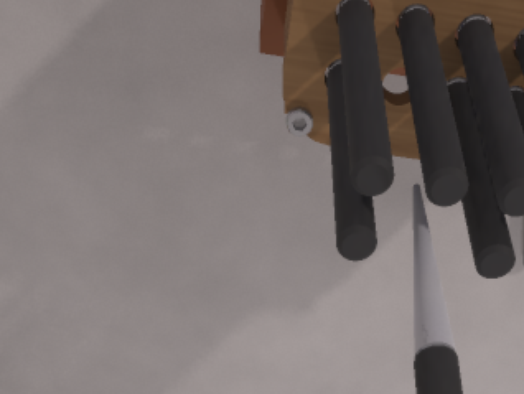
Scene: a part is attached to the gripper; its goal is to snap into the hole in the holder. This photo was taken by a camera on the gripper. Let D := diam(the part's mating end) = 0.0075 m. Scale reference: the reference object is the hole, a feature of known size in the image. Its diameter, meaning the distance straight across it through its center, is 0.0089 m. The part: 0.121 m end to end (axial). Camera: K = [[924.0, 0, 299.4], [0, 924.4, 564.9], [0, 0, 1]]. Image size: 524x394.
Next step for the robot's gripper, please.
Shift the part 1 mm toward the camera. Then push it straight in.
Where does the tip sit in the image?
(416, 187)
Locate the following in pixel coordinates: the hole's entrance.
(400, 86)
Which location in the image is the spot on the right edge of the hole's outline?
(419, 82)
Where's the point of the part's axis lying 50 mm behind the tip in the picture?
(434, 346)
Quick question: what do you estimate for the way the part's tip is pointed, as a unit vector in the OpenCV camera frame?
[0.01, -0.81, 0.59]
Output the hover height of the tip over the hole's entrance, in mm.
42 mm
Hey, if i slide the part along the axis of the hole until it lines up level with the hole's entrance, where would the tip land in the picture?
(401, 90)
